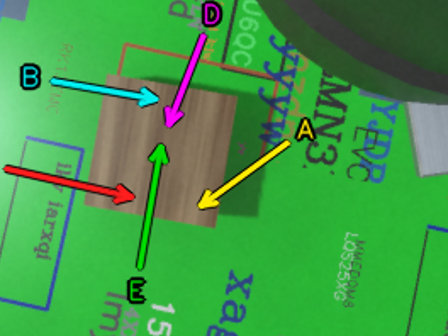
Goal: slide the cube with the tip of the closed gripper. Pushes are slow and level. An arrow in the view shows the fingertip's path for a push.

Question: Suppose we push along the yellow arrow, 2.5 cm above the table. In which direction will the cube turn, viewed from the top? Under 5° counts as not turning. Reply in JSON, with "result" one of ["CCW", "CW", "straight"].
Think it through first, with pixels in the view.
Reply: The push goes from (287, 142) to (201, 205).
In the view, it goes mostly left.
The center of mass is at (160, 148).
The push's line passes below the center of mass.
Pushing left, below the center of mass, turns it clockwise.
Answer: {"result": "CW"}
